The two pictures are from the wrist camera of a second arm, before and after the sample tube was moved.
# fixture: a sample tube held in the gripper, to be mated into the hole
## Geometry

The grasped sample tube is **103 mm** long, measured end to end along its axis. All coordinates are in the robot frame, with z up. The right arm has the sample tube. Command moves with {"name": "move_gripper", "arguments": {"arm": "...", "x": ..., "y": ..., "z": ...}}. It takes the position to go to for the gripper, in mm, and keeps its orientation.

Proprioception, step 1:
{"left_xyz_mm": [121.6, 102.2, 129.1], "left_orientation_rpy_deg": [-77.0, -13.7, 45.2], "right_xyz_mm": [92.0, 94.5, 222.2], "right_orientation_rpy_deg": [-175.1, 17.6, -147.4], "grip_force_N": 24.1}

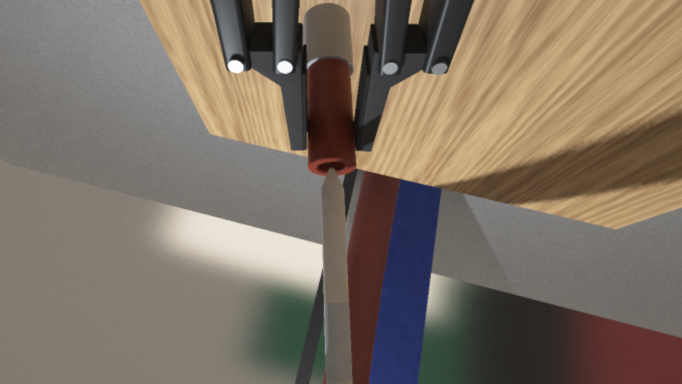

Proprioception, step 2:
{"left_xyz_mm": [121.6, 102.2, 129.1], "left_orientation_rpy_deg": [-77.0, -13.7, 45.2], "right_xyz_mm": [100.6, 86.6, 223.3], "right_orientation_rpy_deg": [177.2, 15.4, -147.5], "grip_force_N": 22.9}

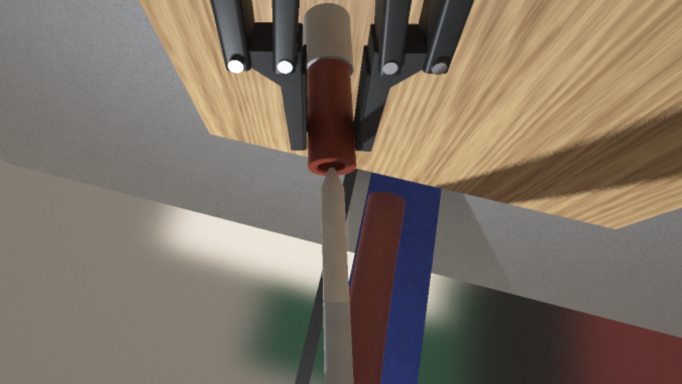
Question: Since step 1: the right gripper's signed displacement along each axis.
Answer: [8.6, -7.9, 1.1]
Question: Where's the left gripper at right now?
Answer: [121.6, 102.2, 129.1]
